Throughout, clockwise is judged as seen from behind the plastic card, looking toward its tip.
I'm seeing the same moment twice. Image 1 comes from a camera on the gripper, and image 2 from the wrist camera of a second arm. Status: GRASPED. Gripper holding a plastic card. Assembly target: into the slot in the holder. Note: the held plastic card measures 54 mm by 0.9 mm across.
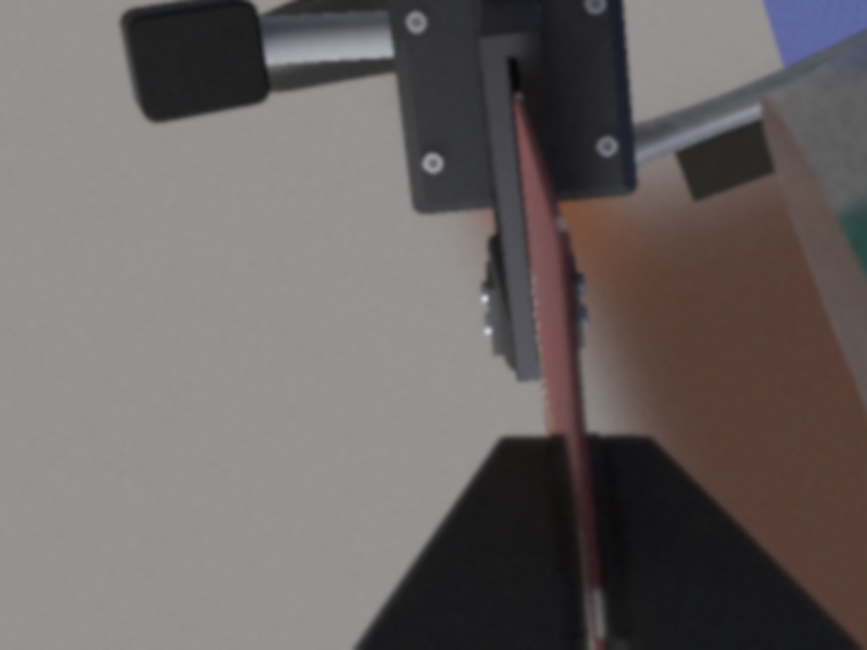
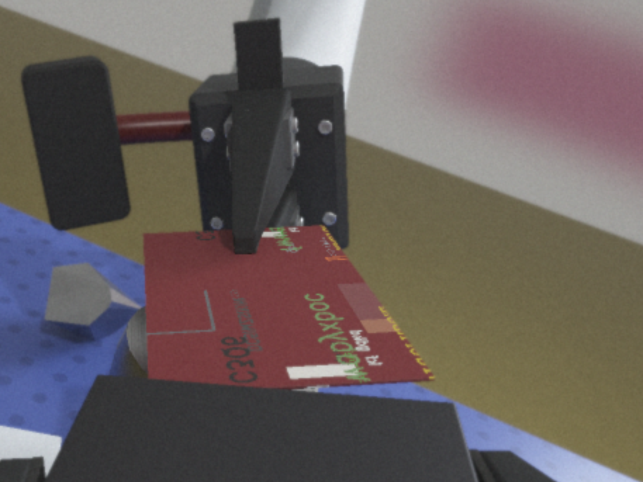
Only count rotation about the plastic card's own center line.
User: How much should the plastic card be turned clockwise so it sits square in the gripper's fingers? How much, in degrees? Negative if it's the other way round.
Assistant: 5.2
